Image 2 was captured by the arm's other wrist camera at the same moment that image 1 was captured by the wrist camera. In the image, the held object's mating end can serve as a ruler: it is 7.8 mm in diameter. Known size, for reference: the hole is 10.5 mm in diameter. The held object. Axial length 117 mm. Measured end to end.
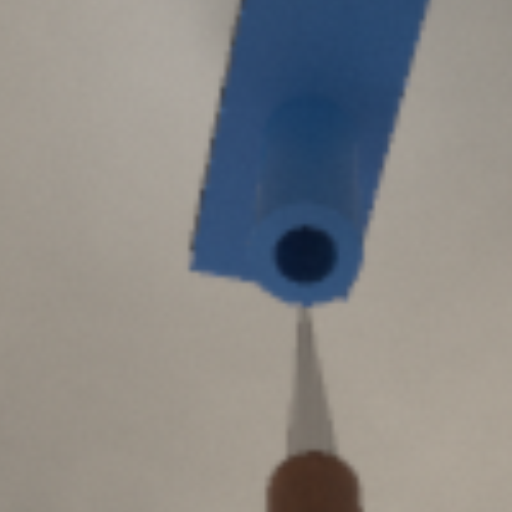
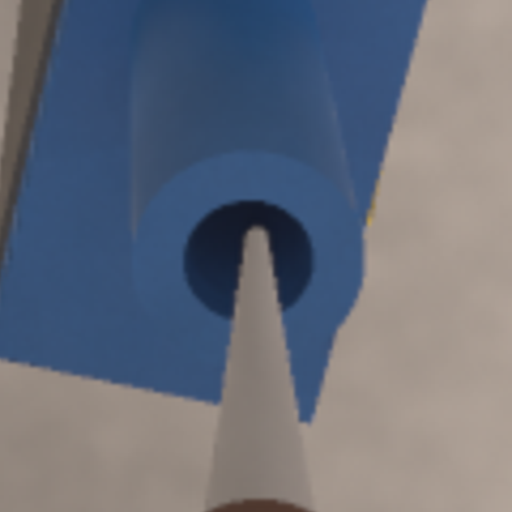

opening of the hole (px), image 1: [305, 255]
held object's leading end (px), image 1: [304, 311]
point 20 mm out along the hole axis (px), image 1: [303, 310]
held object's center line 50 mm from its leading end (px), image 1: [313, 482]
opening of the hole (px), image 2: [248, 261]
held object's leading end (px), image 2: [256, 237]
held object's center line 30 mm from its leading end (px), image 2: [258, 416]
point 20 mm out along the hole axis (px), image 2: [259, 365]
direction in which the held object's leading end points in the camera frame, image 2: [0.04, -0.33, 0.94]
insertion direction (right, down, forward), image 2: [0.00, -0.31, 0.95]
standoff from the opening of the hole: 9.1 mm
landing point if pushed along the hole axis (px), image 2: [251, 194]
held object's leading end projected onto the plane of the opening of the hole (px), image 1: [305, 286]

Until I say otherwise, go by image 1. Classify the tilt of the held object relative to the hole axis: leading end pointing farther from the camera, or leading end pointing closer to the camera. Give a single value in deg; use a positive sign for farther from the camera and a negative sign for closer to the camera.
+1

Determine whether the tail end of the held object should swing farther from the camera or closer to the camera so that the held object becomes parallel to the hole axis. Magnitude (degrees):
farther, 1°

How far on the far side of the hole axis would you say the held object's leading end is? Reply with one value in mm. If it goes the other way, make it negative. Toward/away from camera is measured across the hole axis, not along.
+5.7

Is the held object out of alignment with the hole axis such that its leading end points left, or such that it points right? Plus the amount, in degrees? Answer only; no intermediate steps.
left, 2°

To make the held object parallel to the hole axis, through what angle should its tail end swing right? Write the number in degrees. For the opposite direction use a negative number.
-2

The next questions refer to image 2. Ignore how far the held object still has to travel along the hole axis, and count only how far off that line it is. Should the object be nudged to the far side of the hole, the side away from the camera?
Yes

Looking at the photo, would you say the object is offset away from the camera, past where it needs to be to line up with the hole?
No
